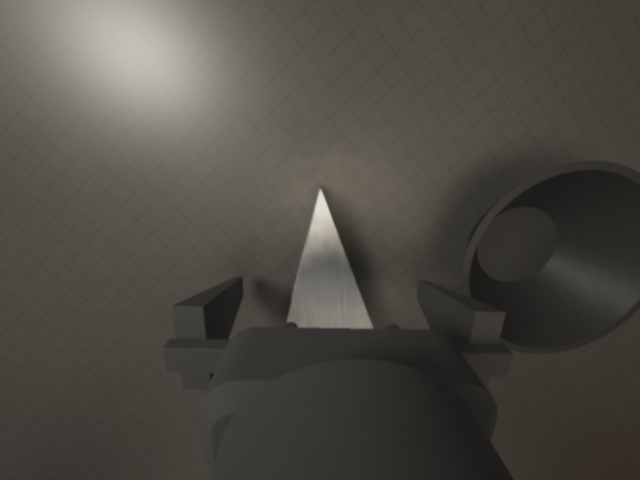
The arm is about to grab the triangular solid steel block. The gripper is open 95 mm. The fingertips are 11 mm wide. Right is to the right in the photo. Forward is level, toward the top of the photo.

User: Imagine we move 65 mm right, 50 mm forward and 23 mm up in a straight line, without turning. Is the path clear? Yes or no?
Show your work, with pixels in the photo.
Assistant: Path of the gripper's tip: (331, 287) to (490, 201)
Height above the table: 9 mm to 32 mm
After 4 mm, a finger hits the bowl at (462, 287).
Answer: No
